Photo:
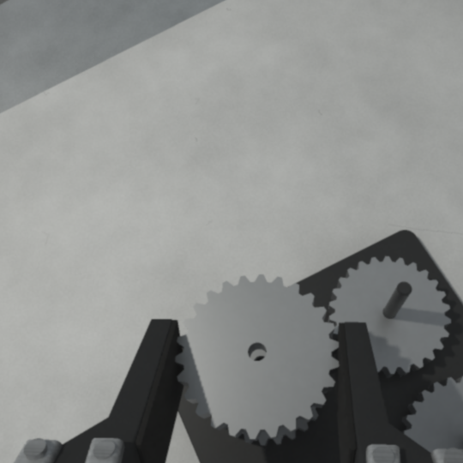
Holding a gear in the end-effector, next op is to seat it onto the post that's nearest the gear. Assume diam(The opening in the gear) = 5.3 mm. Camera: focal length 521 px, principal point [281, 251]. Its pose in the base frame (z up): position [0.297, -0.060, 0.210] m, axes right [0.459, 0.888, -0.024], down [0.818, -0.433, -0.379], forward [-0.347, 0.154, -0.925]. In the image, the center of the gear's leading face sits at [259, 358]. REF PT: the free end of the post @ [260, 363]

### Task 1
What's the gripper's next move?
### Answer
It's lined up and straight, so slide it straight on.
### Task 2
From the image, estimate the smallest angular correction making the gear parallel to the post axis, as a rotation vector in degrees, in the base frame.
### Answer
[0, 0, 0]
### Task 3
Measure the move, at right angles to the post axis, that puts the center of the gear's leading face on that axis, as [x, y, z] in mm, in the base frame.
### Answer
[-0.1, 0.0, 0.0]
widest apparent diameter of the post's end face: 12 px
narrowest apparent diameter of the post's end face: 12 px
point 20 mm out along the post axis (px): [256, 350]
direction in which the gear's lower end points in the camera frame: [0.02, 0.38, 0.93]
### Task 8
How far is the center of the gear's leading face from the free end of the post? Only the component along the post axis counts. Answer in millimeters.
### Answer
Hard to tell from nearly end-on: probably 0 to 12 mm. A side view would help.
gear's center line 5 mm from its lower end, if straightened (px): [258, 354]
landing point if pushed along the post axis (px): [261, 363]
